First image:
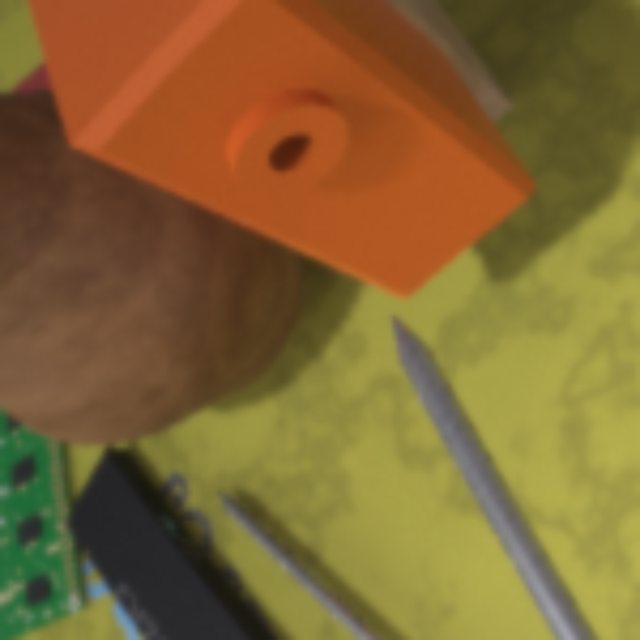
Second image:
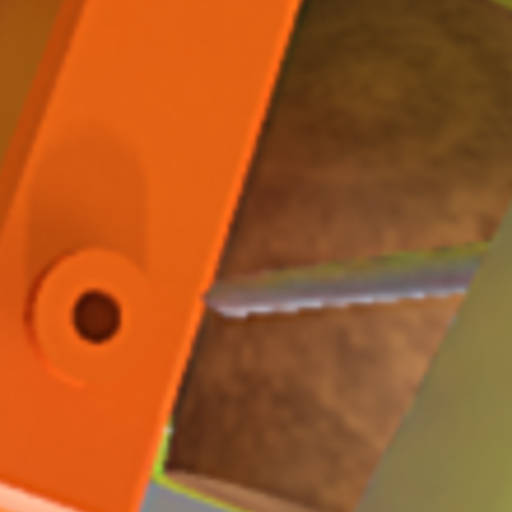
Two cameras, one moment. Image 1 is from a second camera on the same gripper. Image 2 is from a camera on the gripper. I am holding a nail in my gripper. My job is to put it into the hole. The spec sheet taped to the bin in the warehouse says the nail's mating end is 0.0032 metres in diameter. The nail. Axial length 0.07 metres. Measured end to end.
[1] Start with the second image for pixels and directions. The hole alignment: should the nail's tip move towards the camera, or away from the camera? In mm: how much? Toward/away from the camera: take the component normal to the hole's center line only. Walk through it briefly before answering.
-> The second image: leading end at (201, 298), hole at (97, 316)
The first image: leading end at (393, 316), hole at (292, 153)
Let g be the gap along the axis, d the offset away from the second image's camera, and s the offset downward in the second image
s ≈ -0.8 mm
In the second image it looks 9.1 mm out along the axis: 0.39 g + 0.92 d + 0.01 s = 9.1
In the first image it looks 18.4 mm out along the axis: 0.74 g + 0.49 d - 0.47 s = 18.4
Solving: g = 24.7 mm, d = -0.6 mm
Final answer: 0.6 mm away
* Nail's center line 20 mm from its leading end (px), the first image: (489, 488)
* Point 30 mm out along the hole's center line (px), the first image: (406, 361)
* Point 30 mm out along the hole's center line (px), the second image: (236, 305)
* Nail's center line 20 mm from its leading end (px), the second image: (325, 284)
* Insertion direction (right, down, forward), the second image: [-0.43, 0.20, 0.88]
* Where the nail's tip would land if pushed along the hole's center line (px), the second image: (90, 308)
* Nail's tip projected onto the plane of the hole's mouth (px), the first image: (300, 149)
